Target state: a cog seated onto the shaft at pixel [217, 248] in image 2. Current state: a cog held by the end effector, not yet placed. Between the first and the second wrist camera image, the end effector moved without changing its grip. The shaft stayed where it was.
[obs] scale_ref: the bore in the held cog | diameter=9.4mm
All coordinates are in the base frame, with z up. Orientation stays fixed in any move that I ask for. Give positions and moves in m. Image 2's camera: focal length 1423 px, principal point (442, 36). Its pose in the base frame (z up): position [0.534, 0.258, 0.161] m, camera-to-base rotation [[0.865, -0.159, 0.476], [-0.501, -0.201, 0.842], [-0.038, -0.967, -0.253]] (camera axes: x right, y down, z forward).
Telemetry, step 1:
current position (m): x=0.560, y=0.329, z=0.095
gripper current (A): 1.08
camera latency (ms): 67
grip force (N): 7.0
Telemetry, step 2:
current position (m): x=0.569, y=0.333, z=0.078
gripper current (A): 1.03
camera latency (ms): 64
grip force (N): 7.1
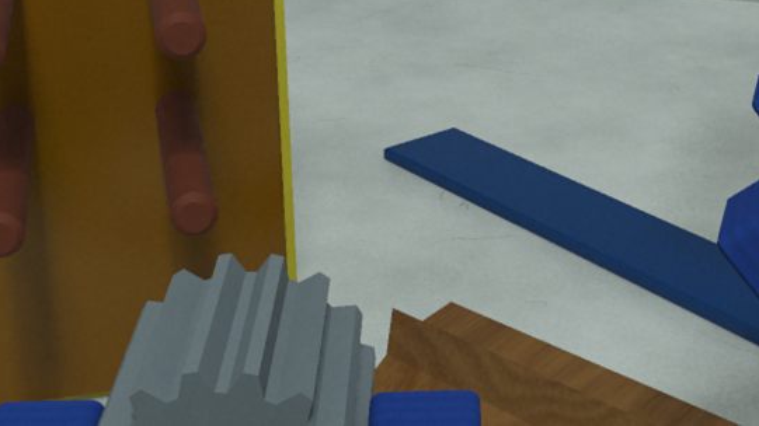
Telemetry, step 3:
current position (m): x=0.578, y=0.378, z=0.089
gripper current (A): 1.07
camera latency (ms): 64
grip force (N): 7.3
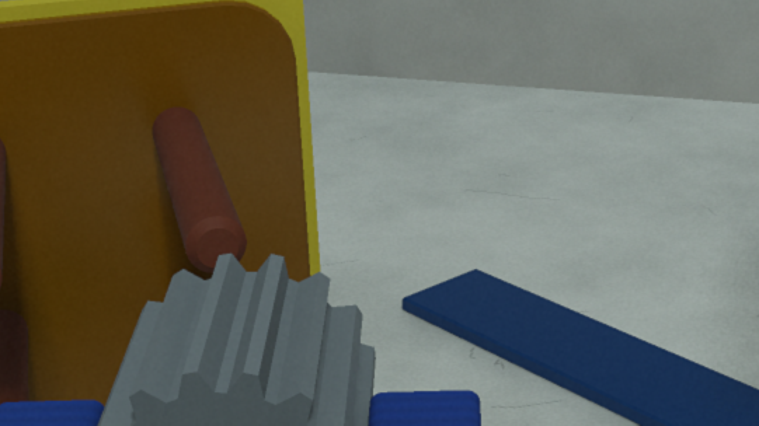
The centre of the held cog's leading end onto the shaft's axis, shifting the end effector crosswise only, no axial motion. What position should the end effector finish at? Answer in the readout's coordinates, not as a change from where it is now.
x=0.578, y=0.378, z=0.090
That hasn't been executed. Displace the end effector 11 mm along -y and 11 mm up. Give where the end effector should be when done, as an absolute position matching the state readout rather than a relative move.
x=0.578, y=0.367, z=0.100
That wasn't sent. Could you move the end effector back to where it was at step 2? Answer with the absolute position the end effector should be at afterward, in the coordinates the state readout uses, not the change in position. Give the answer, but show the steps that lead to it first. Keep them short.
Now at x=0.578, y=0.378, z=0.089
Move by x=-0.009, y=-0.045, z=-0.011
x: 0.578 - 0.009 = 0.569
y: 0.378 - 0.045 = 0.333
z: 0.089 - 0.011 = 0.078
Answer: x=0.569, y=0.333, z=0.078
